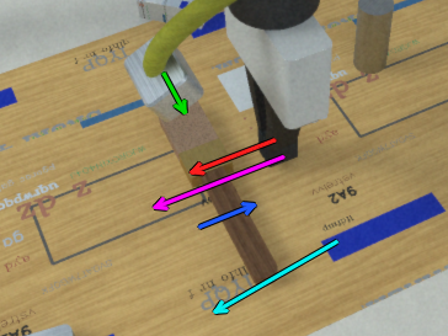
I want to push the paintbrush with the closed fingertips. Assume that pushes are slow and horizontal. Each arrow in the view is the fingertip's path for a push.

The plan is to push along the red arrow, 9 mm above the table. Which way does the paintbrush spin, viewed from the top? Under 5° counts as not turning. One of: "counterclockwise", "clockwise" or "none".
counterclockwise
